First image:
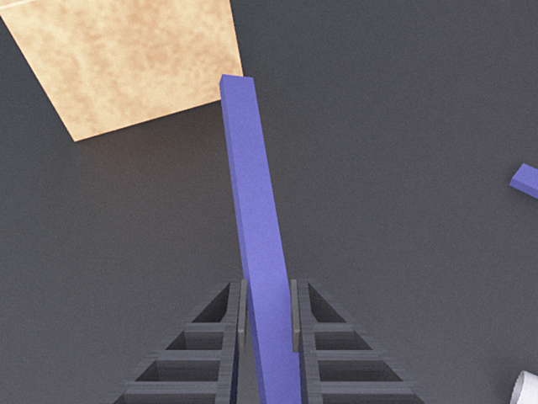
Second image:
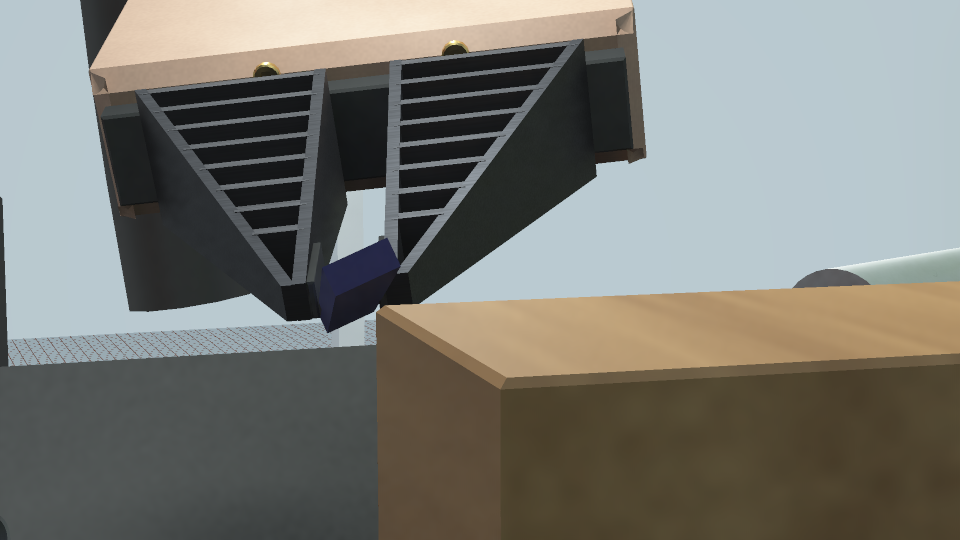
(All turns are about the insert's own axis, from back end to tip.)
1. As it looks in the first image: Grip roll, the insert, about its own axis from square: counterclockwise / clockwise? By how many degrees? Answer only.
19° clockwise

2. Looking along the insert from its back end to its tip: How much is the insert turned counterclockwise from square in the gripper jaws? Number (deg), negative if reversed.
-19
